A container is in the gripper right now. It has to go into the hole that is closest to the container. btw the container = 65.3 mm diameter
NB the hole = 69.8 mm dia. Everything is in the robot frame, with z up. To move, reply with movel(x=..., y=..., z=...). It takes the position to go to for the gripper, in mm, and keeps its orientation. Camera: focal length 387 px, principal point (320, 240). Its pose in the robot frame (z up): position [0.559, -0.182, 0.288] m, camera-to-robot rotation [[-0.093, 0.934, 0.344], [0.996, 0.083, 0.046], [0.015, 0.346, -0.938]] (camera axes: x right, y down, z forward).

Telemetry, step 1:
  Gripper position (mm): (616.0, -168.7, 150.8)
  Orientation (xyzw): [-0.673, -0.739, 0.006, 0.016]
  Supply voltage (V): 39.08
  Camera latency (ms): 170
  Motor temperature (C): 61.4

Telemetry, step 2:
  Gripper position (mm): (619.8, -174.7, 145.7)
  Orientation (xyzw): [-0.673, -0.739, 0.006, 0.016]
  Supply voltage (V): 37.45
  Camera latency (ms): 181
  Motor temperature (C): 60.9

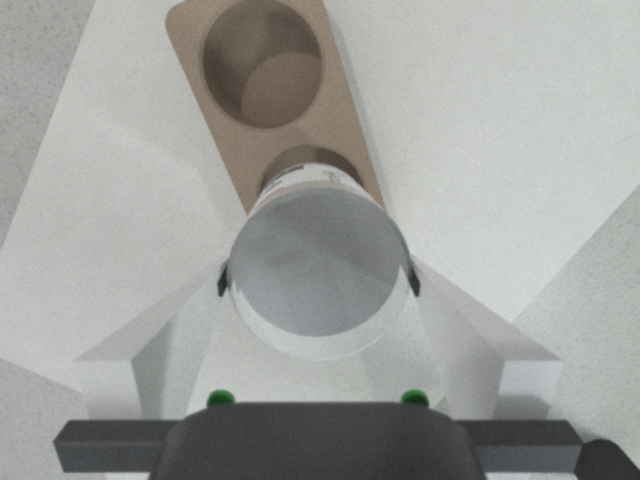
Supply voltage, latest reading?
37.45 V
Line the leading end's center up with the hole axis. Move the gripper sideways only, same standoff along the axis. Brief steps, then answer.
Now at (619.8, -174.7, 145.7)
Move by (-2.5, -0.5, 0.0)
x: 619.8 - 2.5 = 617.3
y: -174.7 - 0.5 = -175.2
z: 145.7 + 0.0 = 145.7
Answer: movel(x=617.3, y=-175.2, z=145.7)
